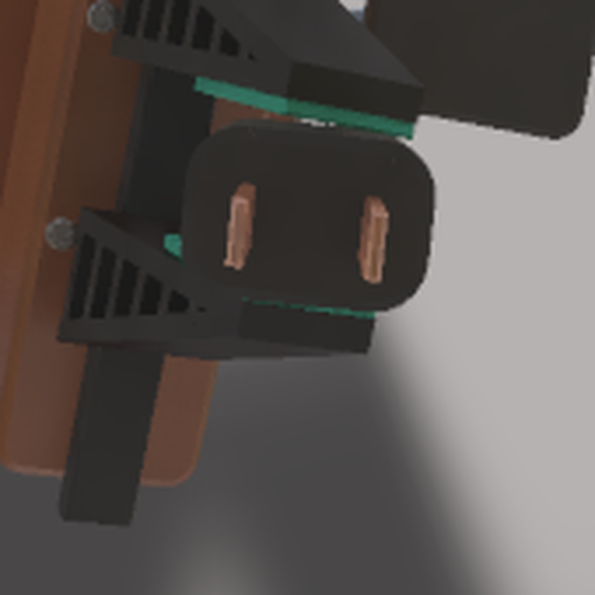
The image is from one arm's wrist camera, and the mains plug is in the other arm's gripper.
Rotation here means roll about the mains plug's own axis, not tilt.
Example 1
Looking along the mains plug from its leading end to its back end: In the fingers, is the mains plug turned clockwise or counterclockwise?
counterclockwise
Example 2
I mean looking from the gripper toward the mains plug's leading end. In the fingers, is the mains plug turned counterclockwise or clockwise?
clockwise
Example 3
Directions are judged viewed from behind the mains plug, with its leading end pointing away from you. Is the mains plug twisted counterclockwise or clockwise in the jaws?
clockwise
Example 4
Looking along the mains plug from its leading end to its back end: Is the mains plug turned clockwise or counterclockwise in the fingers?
counterclockwise
